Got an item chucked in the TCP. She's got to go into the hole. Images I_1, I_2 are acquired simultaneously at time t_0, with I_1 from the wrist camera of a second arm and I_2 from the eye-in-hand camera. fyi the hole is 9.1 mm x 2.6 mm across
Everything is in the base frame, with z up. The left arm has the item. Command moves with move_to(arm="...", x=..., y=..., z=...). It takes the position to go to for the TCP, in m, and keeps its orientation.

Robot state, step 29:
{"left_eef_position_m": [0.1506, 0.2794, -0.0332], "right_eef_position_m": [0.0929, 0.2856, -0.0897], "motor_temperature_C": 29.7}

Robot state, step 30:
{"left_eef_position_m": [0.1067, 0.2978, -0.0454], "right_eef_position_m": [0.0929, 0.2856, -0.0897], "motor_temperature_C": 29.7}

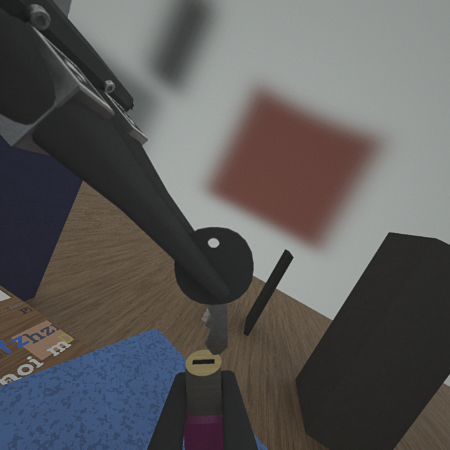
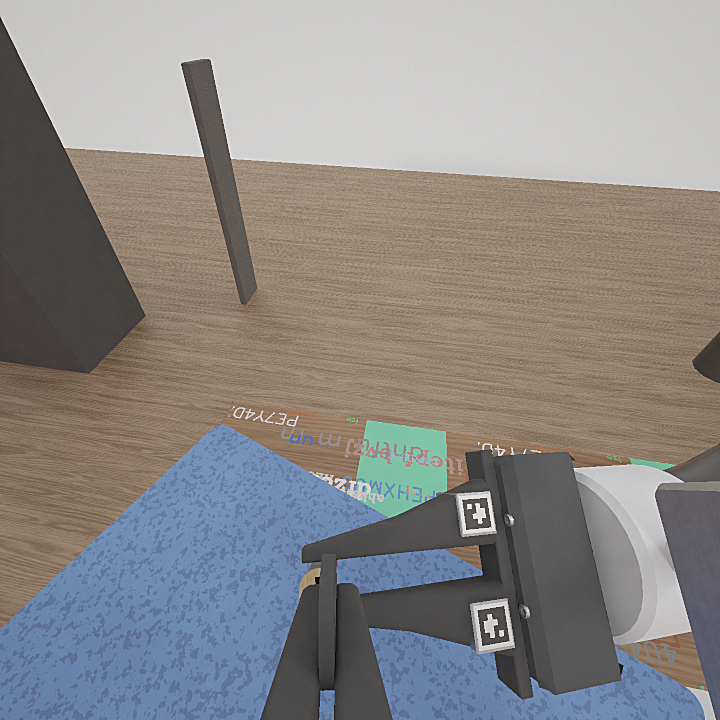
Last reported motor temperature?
29.7 C
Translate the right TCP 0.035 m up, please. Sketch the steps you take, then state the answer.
Now at [0.0929, 0.2856, -0.0897]
Move by [0.0000, 0.0000, 0.0350]
x: 0.0929 + 0.0000 = 0.0929
y: 0.2856 + 0.0000 = 0.2856
z: -0.0897 + 0.0350 = -0.0547
Final answer: move_to(arm="right", x=0.0929, y=0.2856, z=-0.0547)
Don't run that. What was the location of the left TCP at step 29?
[0.1506, 0.2794, -0.0332]
